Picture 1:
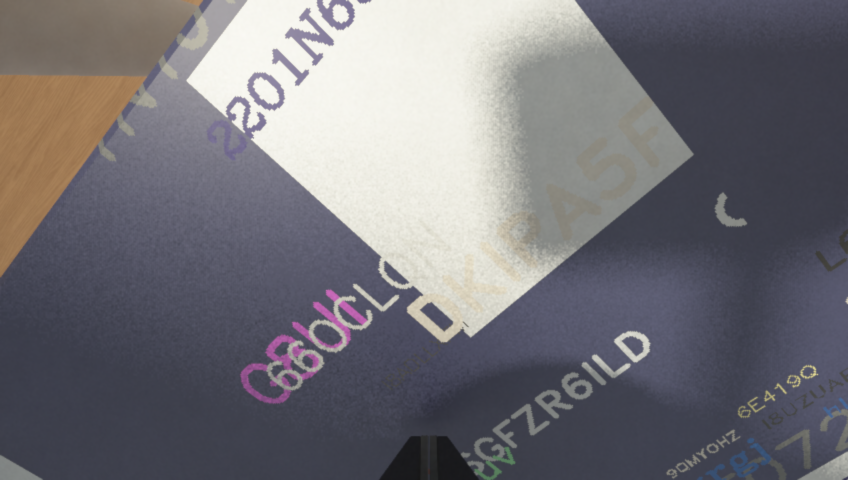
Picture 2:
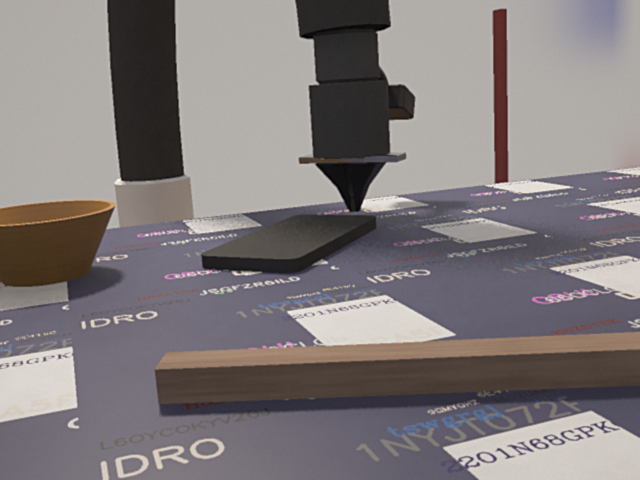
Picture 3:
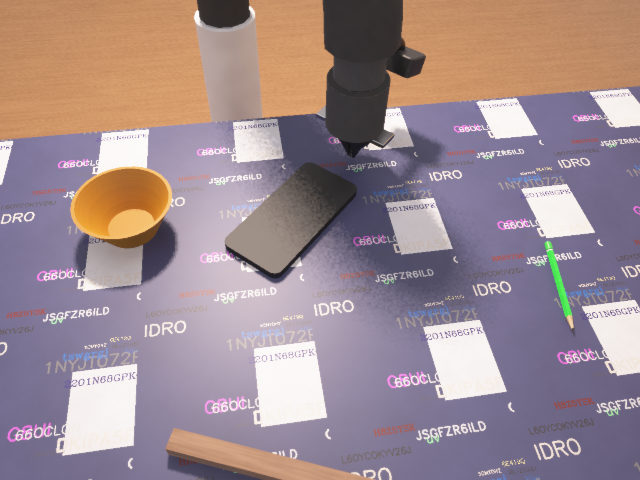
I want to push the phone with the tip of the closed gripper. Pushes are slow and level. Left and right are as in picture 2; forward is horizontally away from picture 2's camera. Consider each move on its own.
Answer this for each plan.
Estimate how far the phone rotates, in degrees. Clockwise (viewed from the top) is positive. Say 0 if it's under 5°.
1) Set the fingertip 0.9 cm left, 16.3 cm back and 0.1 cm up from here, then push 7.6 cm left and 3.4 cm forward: 39
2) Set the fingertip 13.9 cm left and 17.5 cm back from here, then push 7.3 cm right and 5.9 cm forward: -13
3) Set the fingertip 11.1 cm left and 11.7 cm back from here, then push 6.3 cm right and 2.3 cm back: -30
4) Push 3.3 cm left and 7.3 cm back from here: 0
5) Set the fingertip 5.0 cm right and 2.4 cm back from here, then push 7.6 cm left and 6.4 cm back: 0
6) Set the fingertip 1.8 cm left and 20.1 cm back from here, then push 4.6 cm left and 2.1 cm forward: 13
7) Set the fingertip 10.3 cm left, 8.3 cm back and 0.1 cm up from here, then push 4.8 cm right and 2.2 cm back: 0
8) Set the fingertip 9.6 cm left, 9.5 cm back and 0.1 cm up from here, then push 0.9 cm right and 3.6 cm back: -11
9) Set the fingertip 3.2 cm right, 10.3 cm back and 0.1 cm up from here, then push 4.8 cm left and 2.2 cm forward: -14
